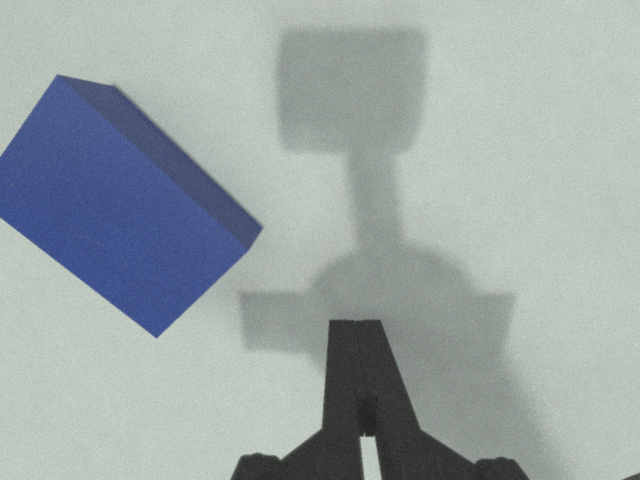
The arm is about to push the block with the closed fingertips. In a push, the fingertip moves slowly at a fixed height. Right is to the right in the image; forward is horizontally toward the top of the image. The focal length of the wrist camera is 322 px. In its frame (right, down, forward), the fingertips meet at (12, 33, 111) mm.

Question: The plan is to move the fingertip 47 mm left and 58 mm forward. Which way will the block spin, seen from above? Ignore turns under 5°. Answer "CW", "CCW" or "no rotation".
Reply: CCW

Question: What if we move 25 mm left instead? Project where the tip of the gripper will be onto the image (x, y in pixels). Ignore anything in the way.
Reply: (283, 335)

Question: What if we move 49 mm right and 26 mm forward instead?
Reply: (512, 267)
